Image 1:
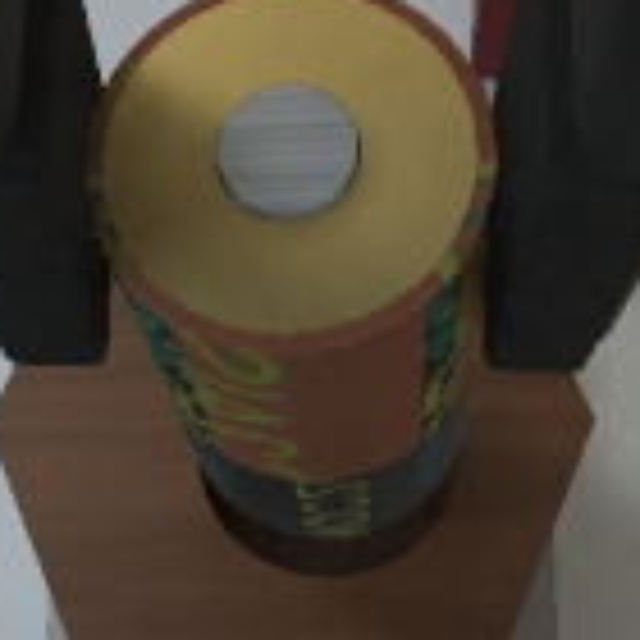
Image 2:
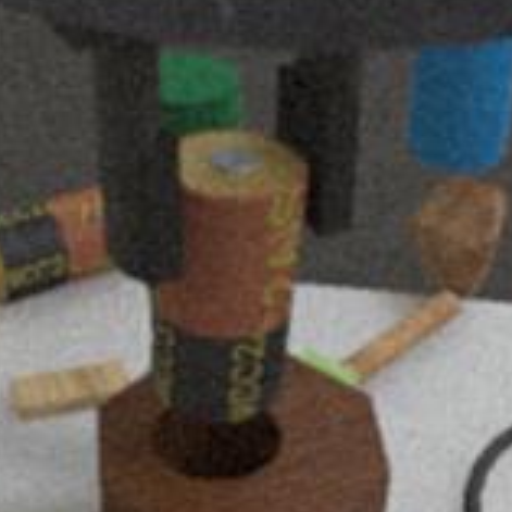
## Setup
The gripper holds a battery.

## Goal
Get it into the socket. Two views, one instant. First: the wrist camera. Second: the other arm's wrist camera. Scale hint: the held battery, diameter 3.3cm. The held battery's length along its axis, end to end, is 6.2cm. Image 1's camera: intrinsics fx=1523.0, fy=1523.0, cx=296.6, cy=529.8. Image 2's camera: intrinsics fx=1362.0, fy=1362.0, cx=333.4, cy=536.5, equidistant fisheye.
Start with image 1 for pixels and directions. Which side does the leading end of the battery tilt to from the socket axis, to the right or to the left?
Right

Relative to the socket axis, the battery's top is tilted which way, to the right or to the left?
Left

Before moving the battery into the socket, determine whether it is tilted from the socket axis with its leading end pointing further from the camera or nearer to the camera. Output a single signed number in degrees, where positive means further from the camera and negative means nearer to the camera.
-0.2
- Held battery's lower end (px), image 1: (326, 402)
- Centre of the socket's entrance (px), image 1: (328, 448)
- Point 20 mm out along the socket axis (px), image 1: (326, 399)
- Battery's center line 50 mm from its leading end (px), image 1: (297, 217)
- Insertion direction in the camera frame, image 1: [0.03, 0.24, 0.97]
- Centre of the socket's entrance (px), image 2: (216, 436)
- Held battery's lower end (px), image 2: (217, 379)
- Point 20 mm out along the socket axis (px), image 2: (217, 375)
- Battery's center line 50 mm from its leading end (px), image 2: (230, 205)
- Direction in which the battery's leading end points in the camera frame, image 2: [-0.11, 0.71, 0.69]
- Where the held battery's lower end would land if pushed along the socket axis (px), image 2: (216, 436)
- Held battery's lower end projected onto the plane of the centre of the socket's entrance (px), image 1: (328, 448)
